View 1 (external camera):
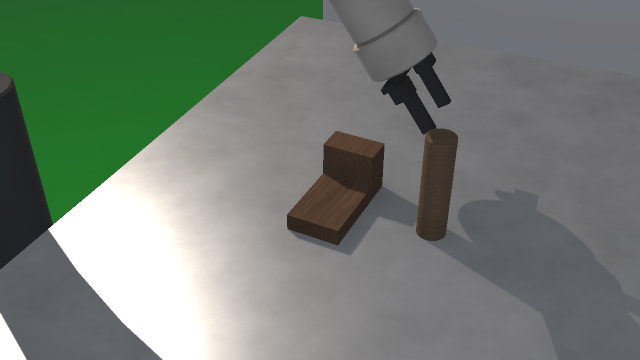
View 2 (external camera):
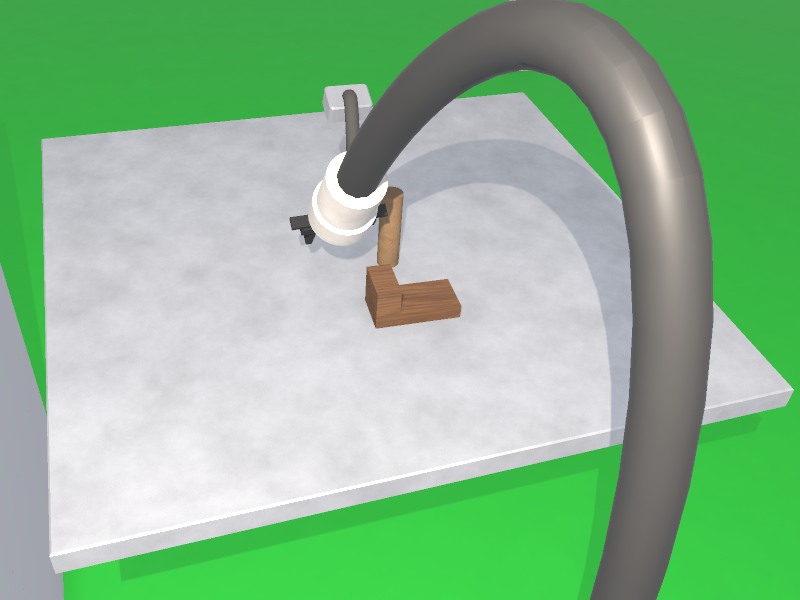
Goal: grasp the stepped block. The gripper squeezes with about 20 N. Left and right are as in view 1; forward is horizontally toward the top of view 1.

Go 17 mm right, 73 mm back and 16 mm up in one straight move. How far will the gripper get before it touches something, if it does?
About 48 mm
